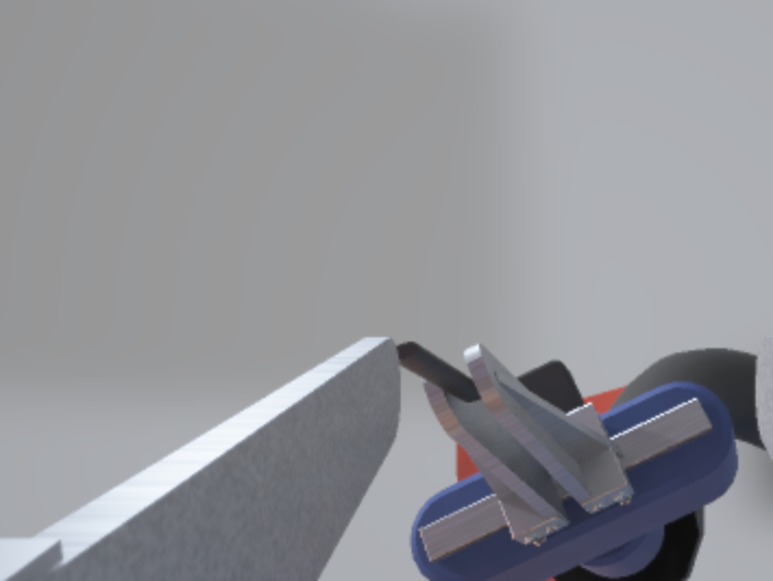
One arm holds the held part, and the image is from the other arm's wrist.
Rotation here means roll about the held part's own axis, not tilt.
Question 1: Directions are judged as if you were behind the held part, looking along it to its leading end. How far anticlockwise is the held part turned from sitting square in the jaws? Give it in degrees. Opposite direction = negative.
10
